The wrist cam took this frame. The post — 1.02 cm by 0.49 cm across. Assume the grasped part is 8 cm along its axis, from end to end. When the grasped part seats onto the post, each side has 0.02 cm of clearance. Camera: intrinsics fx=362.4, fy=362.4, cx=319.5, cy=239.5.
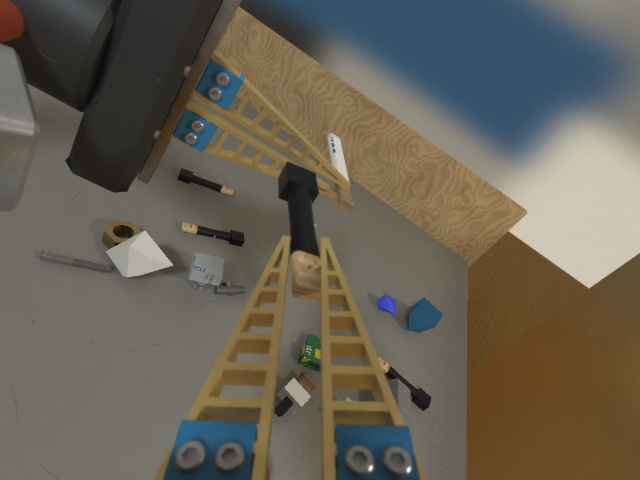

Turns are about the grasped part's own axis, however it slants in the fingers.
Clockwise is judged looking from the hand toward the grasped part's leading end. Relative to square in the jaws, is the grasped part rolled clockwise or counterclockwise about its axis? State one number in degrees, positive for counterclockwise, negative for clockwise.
-26
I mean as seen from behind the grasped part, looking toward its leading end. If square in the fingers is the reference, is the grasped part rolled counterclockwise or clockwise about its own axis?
Clockwise
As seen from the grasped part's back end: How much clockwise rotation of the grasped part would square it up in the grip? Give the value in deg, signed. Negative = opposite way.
-26
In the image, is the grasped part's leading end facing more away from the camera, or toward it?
Away
